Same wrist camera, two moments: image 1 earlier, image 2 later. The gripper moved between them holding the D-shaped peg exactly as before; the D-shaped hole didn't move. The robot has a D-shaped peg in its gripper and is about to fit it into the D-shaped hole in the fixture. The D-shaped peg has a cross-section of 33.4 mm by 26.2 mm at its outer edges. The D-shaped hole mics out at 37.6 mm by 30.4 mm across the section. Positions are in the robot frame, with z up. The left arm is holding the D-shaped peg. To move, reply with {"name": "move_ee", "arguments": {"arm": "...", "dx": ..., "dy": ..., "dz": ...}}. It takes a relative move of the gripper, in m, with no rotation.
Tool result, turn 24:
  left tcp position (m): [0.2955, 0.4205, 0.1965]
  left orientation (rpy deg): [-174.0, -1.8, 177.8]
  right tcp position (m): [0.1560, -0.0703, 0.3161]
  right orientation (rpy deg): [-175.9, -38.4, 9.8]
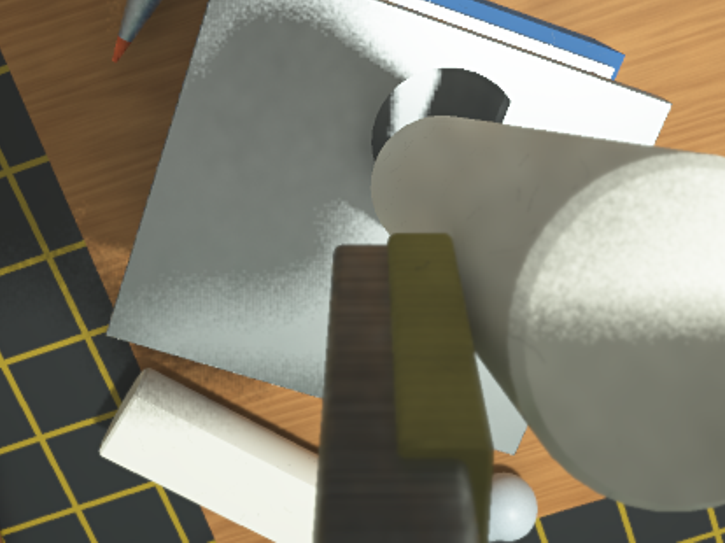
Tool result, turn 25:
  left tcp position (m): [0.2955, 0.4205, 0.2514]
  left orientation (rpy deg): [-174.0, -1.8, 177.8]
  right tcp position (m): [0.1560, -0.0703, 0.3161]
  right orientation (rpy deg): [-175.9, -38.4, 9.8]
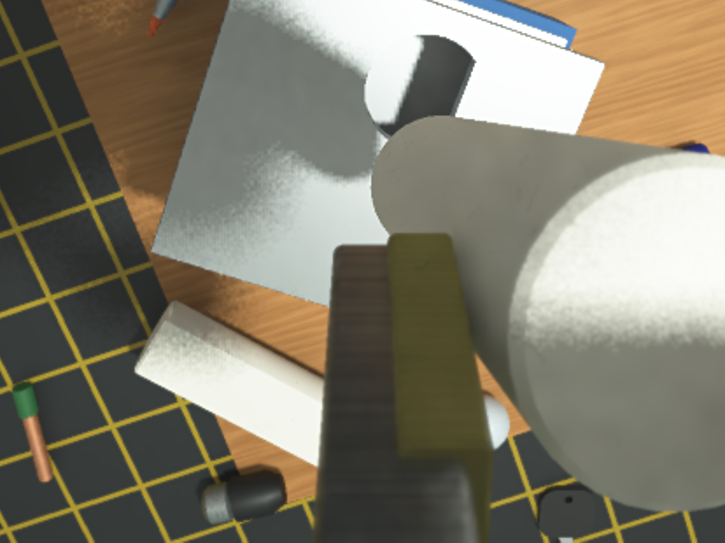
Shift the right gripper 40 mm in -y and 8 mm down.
{"name": "move_ee", "arguments": {"arm": "right", "dx": 0.0000, "dy": -0.0400, "dz": -0.0080}}
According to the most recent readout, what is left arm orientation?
[-174.0, -1.8, 177.8]
